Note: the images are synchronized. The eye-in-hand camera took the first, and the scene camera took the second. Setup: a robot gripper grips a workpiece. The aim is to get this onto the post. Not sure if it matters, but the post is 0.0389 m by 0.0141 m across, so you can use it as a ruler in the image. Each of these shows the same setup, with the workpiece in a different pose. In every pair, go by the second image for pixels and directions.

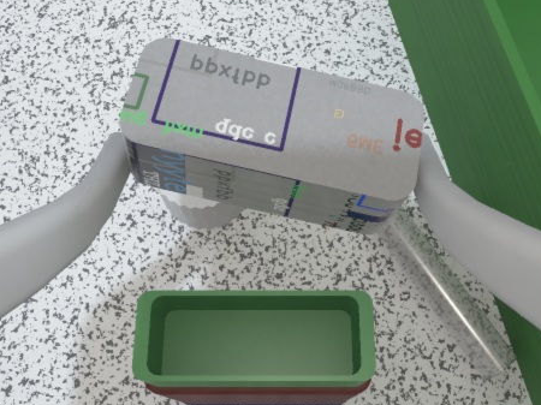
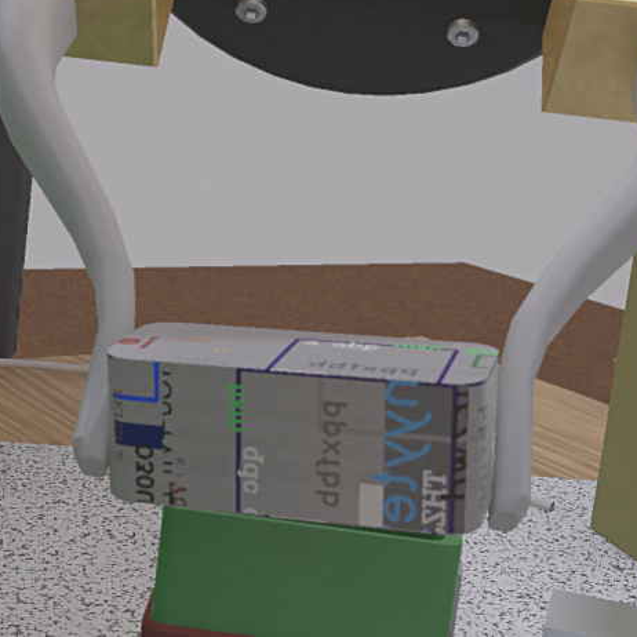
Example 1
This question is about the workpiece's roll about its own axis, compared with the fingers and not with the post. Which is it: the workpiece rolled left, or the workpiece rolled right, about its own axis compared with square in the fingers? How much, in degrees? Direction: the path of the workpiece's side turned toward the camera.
left, 11.2°
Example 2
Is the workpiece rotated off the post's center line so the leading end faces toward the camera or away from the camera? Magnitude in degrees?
away, 1.9°
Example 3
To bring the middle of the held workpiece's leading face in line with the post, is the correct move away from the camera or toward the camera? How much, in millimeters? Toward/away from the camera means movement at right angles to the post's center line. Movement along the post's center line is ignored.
away, 26.1 mm
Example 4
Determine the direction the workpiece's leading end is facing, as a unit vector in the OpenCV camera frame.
[0.00, 0.98, 0.20]

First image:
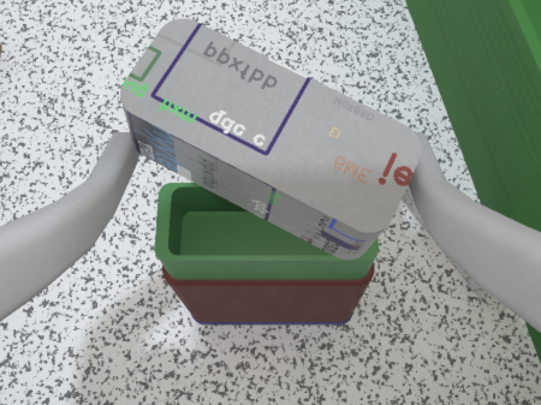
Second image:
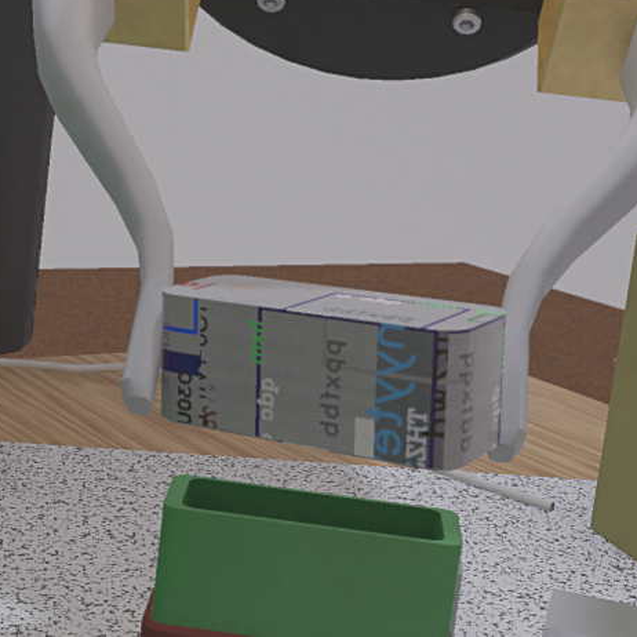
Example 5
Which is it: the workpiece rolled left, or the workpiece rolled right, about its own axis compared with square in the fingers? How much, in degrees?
left, 27.0°
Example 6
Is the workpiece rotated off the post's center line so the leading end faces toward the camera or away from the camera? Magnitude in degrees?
toward, 0.3°
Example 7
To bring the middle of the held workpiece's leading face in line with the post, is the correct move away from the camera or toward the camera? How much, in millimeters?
away, 6.4 mm
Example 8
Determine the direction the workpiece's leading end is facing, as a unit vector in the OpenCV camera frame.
[-0.02, 0.99, 0.16]

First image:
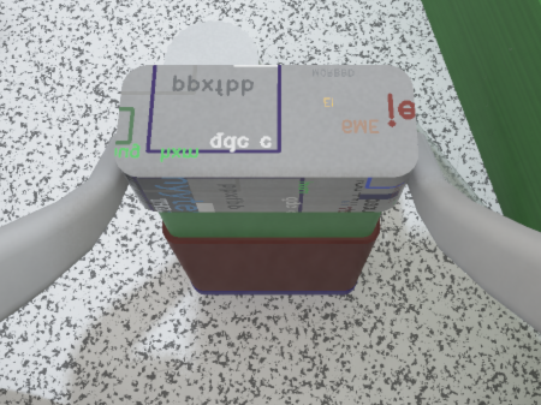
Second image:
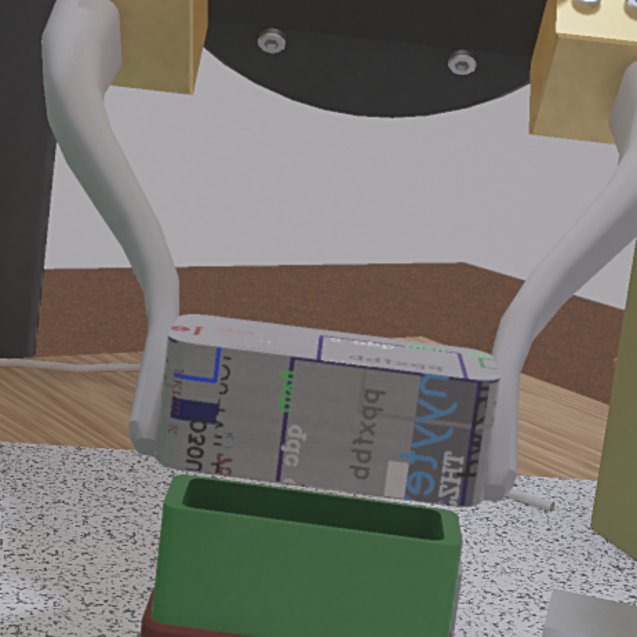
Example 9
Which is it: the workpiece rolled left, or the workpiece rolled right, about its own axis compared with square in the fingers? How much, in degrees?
0.0°
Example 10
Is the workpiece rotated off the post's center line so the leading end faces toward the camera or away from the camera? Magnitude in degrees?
0.0°
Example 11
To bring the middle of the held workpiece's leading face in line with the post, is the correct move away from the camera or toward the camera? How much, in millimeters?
0.0 mm
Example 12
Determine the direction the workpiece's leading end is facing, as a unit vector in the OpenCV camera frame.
[-0.11, 0.98, 0.18]

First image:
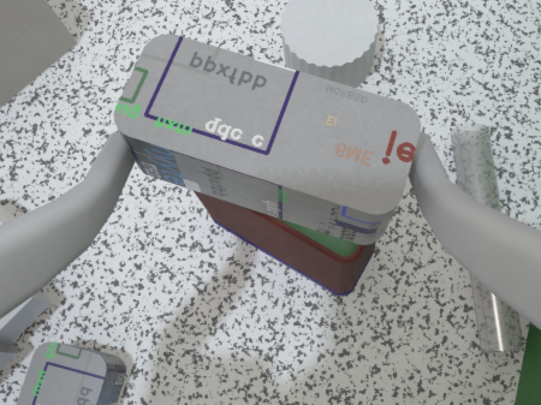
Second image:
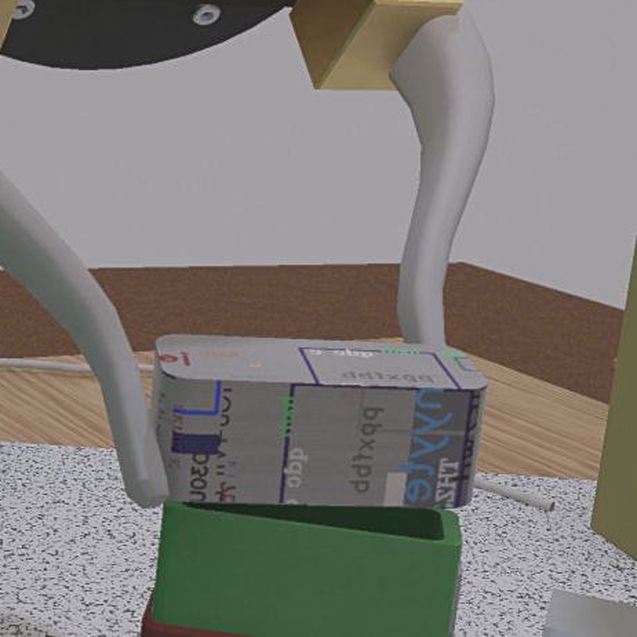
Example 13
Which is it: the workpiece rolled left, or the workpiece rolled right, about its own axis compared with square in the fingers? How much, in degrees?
left, 18.7°
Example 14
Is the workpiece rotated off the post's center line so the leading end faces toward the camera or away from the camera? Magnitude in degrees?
away, 5.1°
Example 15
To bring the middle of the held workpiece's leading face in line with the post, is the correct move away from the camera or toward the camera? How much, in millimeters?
toward, 2.4 mm
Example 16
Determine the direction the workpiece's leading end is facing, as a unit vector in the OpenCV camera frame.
[-0.08, 0.96, 0.26]

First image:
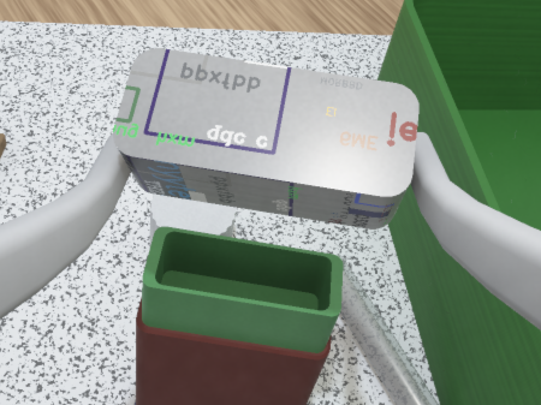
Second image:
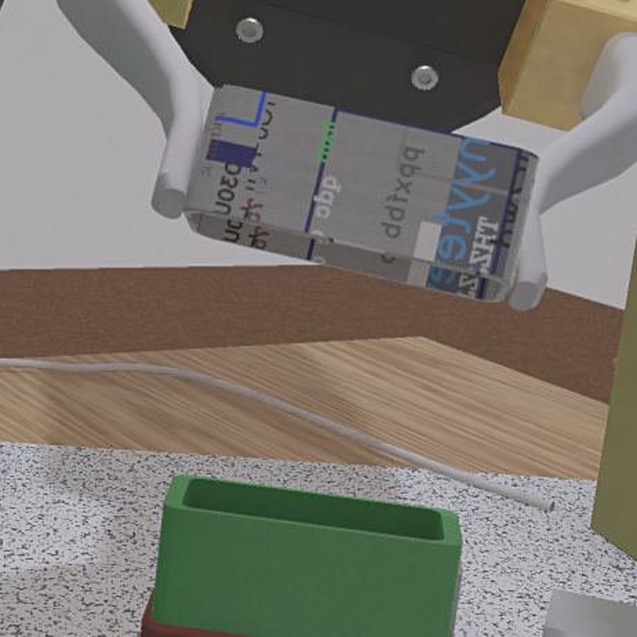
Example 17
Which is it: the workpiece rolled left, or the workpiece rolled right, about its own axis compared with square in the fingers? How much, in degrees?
left, 9.6°
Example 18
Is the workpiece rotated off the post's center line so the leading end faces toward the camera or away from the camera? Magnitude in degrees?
toward, 20.2°
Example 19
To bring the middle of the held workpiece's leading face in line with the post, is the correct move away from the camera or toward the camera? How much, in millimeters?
toward, 0.1 mm
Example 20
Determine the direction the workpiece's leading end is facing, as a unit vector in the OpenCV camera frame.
[-0.24, 0.96, -0.17]
